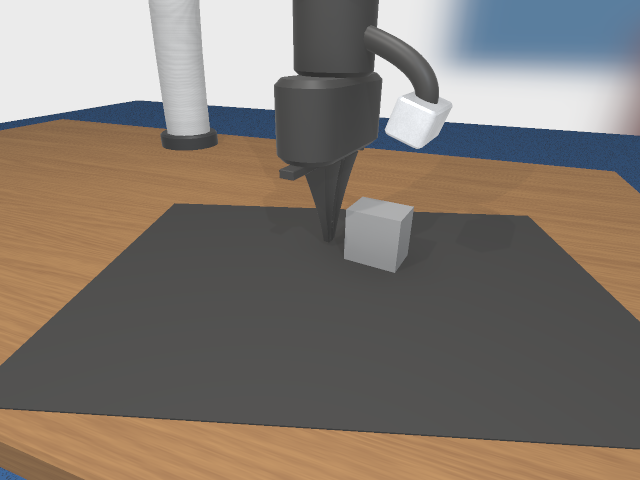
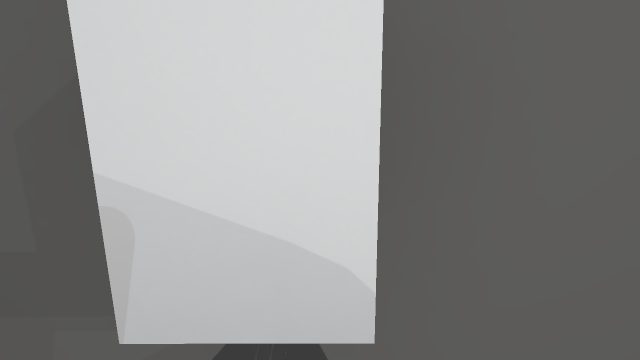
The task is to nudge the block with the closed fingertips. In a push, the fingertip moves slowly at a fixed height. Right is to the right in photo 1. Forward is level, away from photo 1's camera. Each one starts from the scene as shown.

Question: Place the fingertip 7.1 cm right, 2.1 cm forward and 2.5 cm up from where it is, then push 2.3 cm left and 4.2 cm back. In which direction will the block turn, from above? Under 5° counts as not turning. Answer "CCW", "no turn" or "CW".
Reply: CW

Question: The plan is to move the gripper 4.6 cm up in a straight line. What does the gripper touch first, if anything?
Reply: Nothing

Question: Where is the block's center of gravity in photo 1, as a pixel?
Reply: [378, 233]
